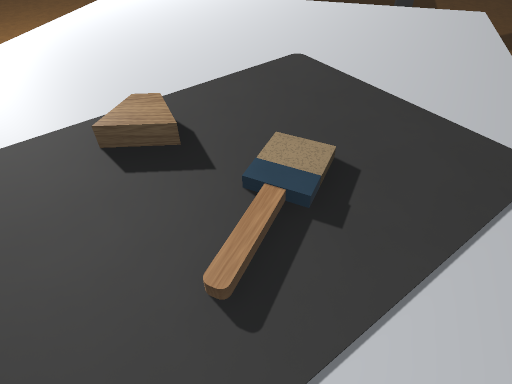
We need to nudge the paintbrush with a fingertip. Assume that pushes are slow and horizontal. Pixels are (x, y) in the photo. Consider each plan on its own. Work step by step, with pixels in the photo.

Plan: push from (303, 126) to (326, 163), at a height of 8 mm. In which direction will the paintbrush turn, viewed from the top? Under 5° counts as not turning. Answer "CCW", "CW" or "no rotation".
Center of mass: (278, 186)
Looking along the push, its line passes 47 mm left of the center of mass.
Pushing on the left turns it clockwise.
Answer: CW

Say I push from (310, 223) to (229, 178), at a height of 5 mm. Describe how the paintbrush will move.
Center of mass: (278, 186)
Looking along the push, its line passes 15 mm left of the center of mass.
Pushing on the left turns it clockwise.
Answer: It slides, and turns clockwise by about 45° (seen from above).

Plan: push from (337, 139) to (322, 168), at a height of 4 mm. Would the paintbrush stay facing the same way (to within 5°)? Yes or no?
Center of mass: (278, 186)
Looking along the push, its line passes 25 mm left of the center of mass.
Pushing on the left turns it clockwise.
Answer: No
